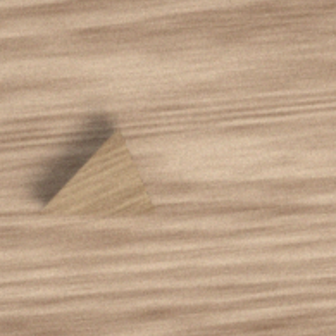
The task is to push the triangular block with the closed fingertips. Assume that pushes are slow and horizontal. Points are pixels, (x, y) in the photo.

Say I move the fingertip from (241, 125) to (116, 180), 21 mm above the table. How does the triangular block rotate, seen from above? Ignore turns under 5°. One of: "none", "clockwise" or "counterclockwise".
none
